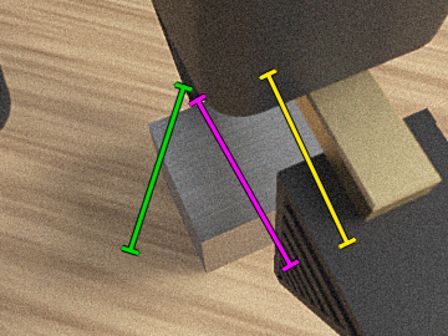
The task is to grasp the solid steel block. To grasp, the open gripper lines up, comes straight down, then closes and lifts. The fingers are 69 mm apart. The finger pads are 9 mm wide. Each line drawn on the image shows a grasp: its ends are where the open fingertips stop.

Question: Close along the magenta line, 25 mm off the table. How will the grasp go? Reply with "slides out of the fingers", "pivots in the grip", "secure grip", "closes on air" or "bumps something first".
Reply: secure grip
